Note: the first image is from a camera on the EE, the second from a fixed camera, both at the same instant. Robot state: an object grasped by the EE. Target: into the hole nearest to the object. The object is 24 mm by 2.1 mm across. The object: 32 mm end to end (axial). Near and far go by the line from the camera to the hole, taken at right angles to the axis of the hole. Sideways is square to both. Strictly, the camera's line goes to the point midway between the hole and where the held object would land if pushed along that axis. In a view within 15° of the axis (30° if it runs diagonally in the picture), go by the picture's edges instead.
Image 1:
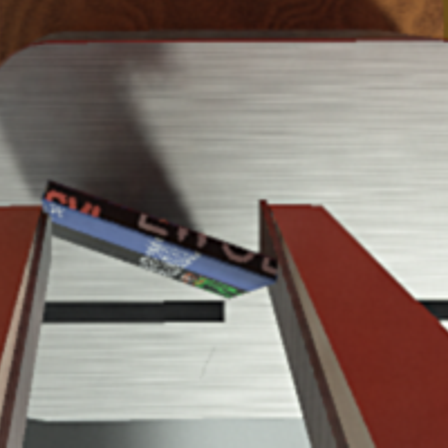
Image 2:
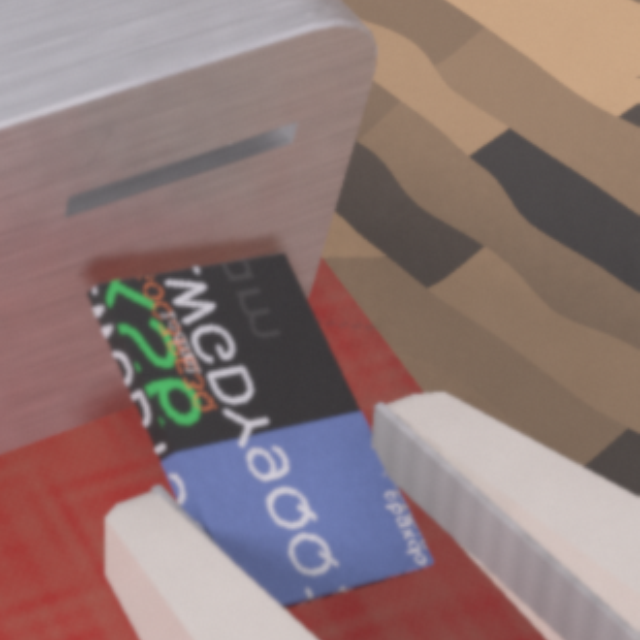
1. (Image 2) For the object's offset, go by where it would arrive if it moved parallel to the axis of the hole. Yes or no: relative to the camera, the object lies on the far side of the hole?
Yes

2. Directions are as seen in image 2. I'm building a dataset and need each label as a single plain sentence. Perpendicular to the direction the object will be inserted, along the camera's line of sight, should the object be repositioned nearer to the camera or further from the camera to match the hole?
It should be repositioned nearer to the camera.

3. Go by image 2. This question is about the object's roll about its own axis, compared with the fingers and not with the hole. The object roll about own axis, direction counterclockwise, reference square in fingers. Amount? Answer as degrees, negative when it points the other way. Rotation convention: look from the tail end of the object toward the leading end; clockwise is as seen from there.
-18.5

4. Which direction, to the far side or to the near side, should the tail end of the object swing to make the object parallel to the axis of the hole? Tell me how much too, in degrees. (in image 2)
near side, 16.1°

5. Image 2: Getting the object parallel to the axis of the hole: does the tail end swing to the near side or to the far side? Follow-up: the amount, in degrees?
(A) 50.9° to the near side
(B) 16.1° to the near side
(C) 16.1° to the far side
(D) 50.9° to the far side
B

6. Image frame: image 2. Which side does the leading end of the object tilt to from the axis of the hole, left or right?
right

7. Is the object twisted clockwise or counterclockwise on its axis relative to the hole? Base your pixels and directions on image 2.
clockwise
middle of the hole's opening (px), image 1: (132,312)
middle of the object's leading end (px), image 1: (142,259)
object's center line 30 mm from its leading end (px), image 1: (158,232)
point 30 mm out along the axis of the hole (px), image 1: (134,415)
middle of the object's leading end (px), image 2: (187,271)
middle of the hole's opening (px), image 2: (182,169)
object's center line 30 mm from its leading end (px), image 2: (326,572)
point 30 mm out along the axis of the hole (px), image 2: (372,405)
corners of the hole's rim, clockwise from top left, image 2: (68,196), (298,121), (292,143), (64,218)
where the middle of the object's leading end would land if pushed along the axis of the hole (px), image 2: (158,233)
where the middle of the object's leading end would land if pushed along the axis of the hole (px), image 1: (141,247)

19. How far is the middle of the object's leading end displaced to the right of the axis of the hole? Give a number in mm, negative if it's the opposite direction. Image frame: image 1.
1

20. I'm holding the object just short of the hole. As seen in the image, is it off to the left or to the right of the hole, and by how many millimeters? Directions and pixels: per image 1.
To the right, 1 mm
